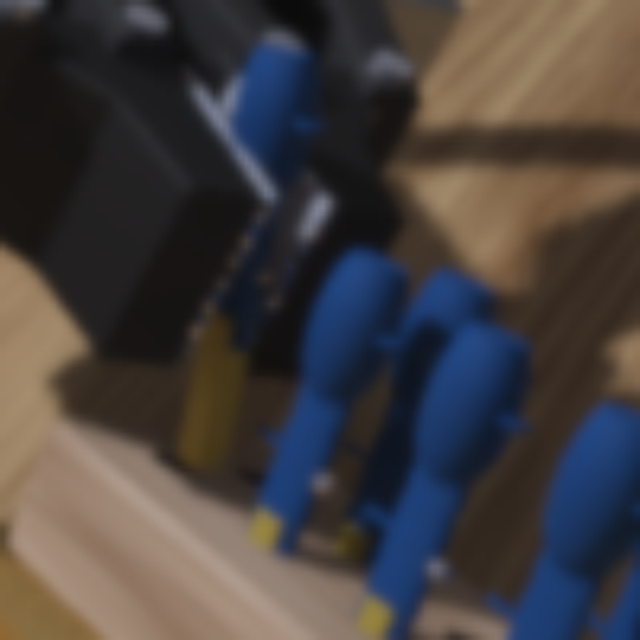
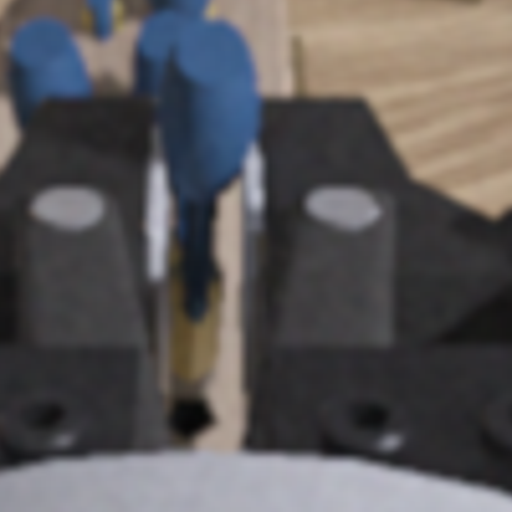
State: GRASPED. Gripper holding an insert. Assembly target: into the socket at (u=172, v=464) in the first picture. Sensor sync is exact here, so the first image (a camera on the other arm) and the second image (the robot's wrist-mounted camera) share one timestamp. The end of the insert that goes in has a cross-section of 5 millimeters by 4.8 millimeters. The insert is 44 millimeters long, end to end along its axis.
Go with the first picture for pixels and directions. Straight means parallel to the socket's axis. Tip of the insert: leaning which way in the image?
Right
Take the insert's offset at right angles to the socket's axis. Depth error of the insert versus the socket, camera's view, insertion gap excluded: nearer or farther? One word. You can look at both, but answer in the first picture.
nearer
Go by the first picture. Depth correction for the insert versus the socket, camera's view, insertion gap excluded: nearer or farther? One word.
farther
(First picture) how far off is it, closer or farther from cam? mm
closer, 3.5 mm
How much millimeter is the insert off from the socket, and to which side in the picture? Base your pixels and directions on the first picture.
2.7 mm to the right
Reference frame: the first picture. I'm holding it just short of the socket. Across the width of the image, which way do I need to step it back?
To the left.
